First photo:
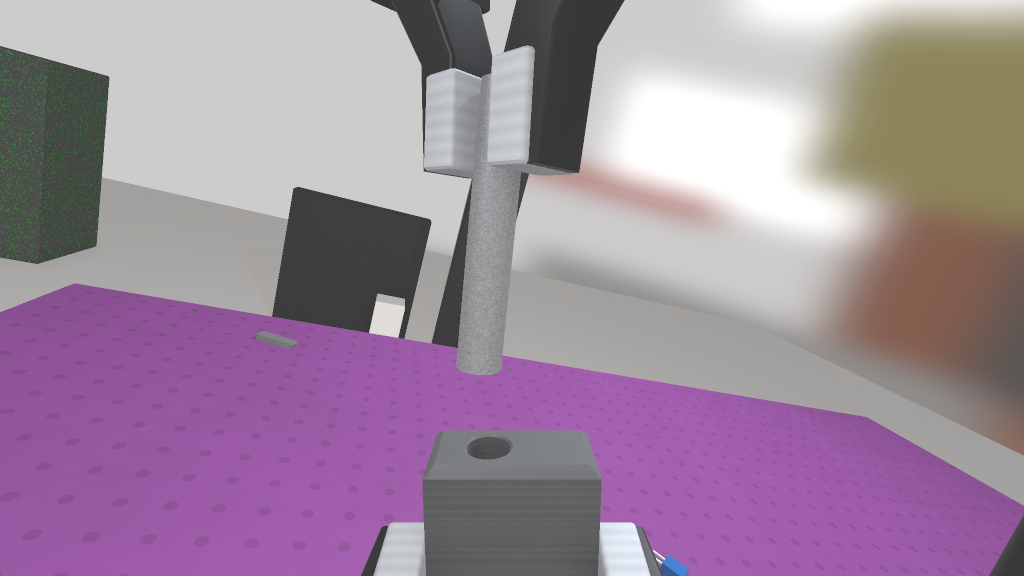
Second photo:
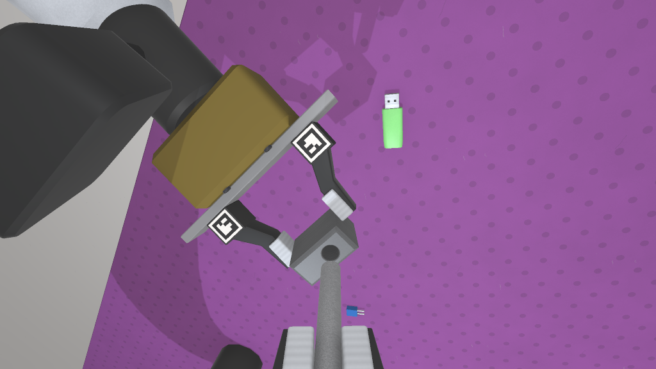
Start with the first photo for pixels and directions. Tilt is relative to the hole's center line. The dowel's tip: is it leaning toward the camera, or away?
toward
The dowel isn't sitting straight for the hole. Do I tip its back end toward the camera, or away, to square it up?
Toward
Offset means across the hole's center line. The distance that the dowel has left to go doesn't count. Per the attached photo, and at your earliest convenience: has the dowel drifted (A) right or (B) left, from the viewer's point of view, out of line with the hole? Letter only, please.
B
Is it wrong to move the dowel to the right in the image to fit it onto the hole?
No
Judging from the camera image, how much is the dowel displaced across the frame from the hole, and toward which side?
1.9 mm toward the left
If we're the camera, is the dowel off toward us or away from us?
toward us
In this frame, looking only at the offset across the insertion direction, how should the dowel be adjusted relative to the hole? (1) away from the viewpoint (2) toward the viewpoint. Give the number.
1
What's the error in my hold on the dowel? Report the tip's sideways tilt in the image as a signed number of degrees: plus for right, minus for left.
-6.0°
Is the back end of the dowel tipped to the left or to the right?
right
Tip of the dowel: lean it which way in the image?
Right
